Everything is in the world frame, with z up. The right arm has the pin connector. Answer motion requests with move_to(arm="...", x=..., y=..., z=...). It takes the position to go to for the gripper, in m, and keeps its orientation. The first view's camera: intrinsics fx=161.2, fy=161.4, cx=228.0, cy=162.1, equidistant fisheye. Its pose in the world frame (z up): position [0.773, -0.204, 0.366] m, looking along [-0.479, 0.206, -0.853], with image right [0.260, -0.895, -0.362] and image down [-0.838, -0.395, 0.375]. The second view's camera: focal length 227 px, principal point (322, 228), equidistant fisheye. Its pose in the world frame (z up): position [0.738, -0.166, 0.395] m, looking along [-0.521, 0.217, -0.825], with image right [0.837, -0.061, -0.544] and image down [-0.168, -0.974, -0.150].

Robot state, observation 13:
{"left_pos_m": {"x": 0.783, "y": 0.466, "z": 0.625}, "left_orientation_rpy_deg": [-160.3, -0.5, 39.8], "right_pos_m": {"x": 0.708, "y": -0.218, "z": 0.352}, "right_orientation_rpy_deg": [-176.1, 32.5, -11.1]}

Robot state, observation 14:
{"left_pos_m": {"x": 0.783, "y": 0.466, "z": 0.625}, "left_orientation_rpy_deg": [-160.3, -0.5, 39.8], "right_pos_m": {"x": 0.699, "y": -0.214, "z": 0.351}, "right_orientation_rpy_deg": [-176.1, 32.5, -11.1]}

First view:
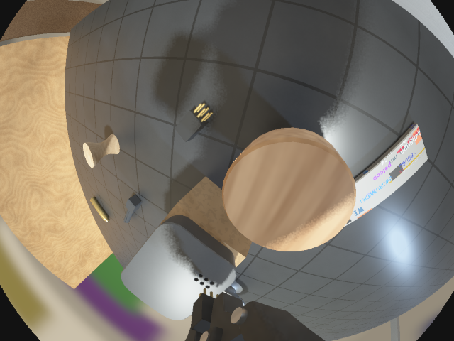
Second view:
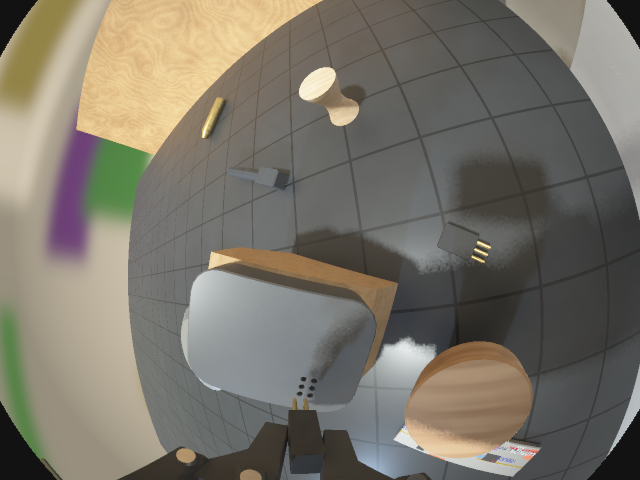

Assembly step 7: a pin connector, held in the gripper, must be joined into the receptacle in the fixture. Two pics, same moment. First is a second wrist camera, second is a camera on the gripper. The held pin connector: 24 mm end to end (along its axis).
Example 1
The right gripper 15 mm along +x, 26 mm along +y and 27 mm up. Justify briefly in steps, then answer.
Now at {"x": 0.699, "y": -0.214, "z": 0.351}
Move by {"x": 0.015, "y": 0.026, "z": 0.027}
x: 0.699 + 0.015 = 0.714
y: -0.214 + 0.026 = -0.188
z: 0.351 + 0.027 = 0.378
Final answer: move_to(arm="right", x=0.714, y=-0.188, z=0.378)
